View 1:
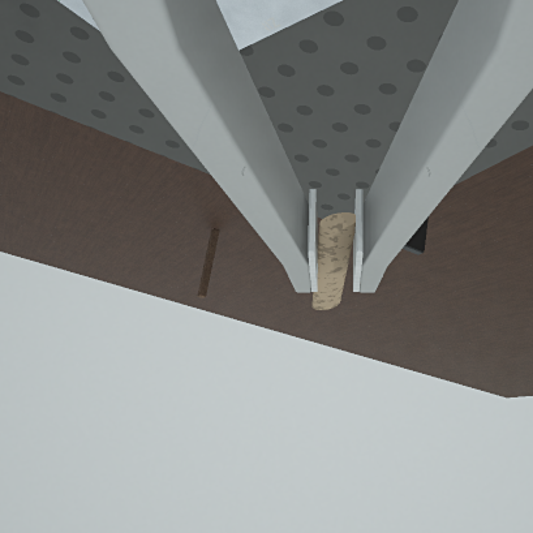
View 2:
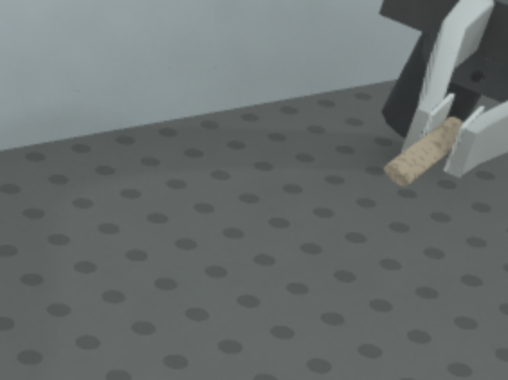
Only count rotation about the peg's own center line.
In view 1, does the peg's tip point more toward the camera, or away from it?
Away
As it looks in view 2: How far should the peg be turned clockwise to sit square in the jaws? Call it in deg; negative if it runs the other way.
-15
